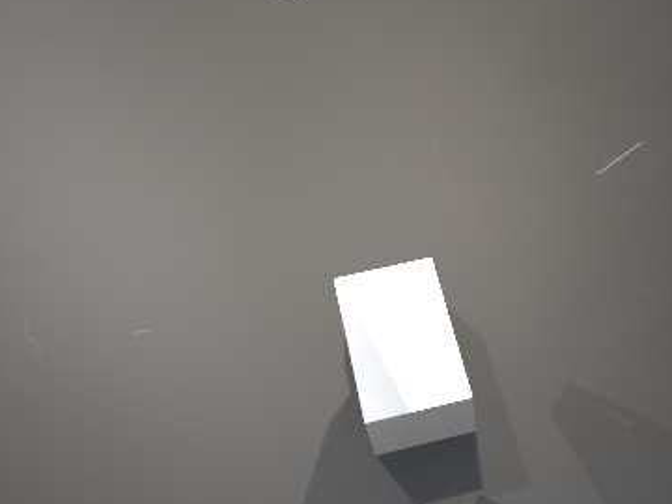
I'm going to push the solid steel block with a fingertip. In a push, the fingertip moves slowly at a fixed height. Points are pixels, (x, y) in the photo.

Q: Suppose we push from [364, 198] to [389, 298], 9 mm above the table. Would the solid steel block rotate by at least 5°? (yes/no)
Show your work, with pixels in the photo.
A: In the photo, it goes mostly down.
The center of mass is at [404, 354].
The push's line passes through the center of mass.
Pushing down, through the center of mass, slides it with almost no turn.
Answer: no
